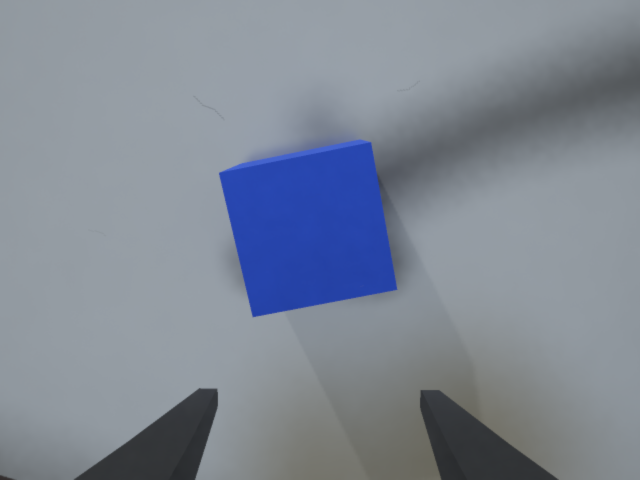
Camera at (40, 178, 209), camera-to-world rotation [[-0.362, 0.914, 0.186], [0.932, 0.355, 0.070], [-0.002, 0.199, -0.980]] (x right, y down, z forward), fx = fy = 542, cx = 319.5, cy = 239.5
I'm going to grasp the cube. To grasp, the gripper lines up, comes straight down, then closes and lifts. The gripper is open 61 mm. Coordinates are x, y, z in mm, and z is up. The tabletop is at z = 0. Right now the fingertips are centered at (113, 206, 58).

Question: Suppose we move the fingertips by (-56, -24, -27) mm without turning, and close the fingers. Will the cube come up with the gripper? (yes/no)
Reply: yes
